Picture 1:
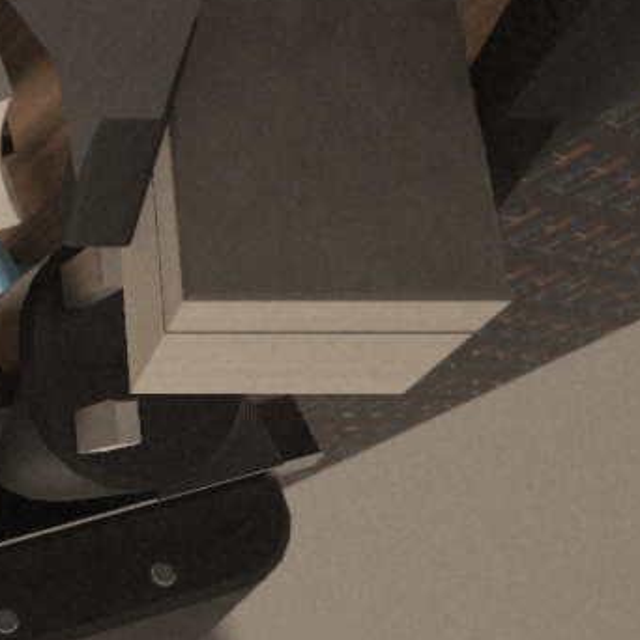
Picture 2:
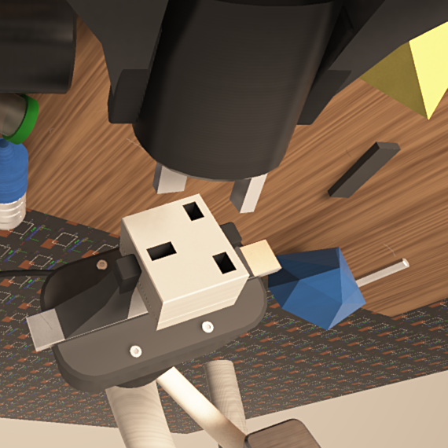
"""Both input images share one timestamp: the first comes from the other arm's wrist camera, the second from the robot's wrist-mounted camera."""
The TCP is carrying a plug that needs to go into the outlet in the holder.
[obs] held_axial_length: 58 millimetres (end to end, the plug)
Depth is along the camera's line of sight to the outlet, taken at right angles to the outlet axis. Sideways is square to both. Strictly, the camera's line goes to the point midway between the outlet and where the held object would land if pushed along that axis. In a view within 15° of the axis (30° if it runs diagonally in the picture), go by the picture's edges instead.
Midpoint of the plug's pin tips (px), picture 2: (192, 186)
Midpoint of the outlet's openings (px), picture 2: (182, 244)
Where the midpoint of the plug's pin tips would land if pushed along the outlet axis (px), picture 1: (246, 235)
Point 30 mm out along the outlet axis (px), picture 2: (195, 190)
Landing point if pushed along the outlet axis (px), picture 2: (179, 238)
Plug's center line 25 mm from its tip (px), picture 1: (115, 365)
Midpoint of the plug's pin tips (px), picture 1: (183, 338)
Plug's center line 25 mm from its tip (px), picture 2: (211, 108)

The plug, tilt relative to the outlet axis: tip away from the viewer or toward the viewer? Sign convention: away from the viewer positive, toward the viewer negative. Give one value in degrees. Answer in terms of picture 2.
-17

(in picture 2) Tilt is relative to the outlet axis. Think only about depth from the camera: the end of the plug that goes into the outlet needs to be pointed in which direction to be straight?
Away from the camera

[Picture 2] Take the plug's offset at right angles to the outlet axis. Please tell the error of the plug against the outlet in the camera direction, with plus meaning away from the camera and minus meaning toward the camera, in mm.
+1.9 mm

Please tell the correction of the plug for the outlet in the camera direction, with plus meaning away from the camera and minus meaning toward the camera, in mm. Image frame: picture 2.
-1.9 mm
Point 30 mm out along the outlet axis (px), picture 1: (184, 356)

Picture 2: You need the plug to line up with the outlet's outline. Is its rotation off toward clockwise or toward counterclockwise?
It's off toward clockwise.

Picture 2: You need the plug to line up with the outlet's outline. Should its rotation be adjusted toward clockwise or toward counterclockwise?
It should be adjusted toward counterclockwise.
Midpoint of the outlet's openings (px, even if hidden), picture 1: (250, 252)
